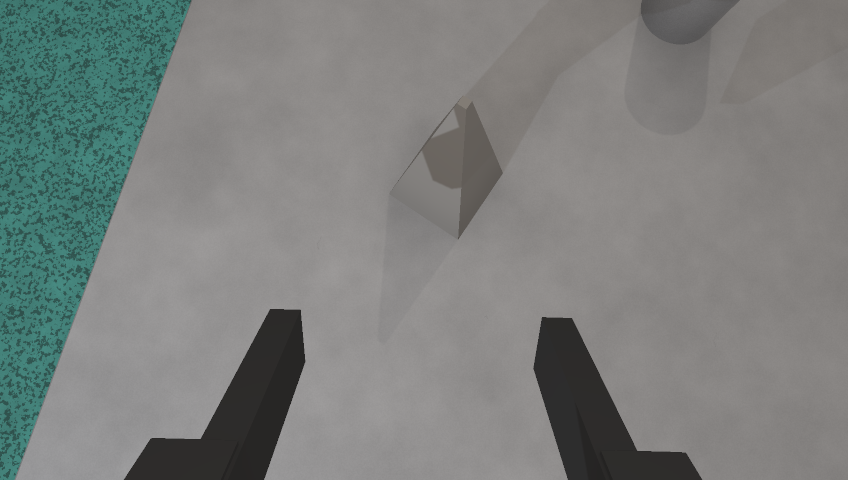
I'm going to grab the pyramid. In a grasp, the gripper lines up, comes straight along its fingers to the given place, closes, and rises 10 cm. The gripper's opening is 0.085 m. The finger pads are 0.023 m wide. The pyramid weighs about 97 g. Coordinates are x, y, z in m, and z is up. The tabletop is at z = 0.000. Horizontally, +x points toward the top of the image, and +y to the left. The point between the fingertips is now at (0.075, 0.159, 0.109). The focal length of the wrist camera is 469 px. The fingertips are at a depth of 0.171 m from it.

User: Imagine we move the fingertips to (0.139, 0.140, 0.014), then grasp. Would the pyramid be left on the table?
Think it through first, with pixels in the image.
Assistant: Open fingertips: (379, 219) and (524, 224)
Their height above the table: 0.014 m
Way in: clear.
The fingers overlap it by 0.013 m from their tips.
They meet a corner or a slope.
That's too steep for friction to hold.
Answer: Yes.
